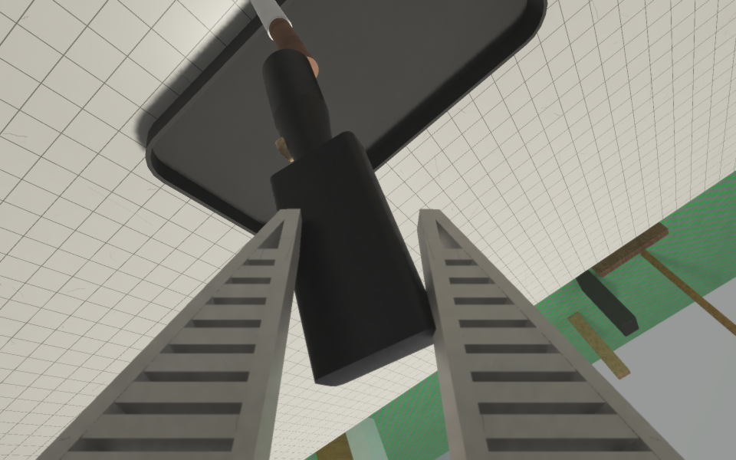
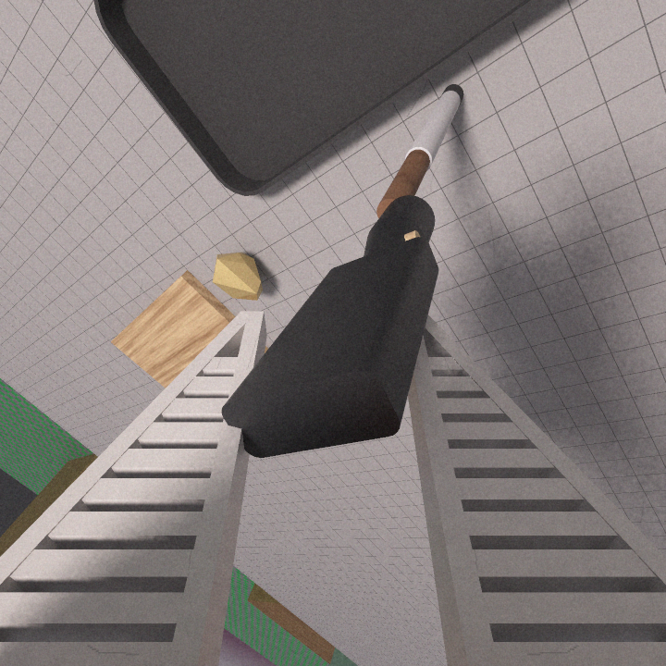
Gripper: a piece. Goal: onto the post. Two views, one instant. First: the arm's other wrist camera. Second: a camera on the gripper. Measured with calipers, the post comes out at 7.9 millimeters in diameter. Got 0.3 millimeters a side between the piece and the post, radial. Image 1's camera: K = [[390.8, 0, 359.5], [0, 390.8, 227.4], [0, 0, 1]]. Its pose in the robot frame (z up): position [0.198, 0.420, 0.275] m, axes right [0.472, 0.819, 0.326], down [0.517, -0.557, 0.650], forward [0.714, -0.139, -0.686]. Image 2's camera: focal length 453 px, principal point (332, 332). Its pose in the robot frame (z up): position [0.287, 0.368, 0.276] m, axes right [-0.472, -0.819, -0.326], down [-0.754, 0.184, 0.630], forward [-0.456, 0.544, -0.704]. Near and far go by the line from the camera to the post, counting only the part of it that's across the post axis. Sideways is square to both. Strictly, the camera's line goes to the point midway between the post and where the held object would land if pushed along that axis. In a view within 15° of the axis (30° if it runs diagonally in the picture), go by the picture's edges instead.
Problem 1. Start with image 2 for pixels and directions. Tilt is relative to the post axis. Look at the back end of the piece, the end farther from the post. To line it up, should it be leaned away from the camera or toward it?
Away

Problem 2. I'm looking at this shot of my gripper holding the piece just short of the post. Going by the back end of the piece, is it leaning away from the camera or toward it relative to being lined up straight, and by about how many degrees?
Toward the camera, 11°

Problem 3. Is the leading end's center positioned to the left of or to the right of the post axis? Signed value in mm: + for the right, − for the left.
5.4

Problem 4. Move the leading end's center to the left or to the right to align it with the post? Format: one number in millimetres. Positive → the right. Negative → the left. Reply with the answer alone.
-5.4

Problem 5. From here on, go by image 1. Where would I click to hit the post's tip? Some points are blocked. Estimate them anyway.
(305, 70)

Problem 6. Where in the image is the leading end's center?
(287, 71)

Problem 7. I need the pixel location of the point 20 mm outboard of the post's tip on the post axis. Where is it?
(323, 100)

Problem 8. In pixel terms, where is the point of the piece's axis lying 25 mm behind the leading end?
(305, 129)

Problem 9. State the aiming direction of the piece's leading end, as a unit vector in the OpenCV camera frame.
[-0.29, -0.78, 0.55]

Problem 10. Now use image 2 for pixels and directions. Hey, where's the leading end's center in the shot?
(408, 221)

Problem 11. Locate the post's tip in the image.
(390, 212)

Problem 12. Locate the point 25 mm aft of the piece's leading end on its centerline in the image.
(392, 252)

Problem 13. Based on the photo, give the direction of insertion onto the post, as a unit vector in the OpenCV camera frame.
[0.33, -0.63, 0.70]

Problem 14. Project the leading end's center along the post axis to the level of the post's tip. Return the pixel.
(410, 218)

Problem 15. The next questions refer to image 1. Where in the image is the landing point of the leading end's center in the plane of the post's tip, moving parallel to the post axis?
(286, 69)

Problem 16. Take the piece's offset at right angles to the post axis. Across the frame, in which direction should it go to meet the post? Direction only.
right

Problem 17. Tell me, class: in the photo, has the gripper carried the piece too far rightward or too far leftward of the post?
It has carried it too far leftward.

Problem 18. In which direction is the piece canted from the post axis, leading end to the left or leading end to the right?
right

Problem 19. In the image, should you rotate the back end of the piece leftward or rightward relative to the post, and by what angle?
Rightward, 6°

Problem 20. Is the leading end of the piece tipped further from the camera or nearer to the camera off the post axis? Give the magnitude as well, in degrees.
nearer, 9°

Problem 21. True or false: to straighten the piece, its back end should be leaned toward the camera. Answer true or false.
true
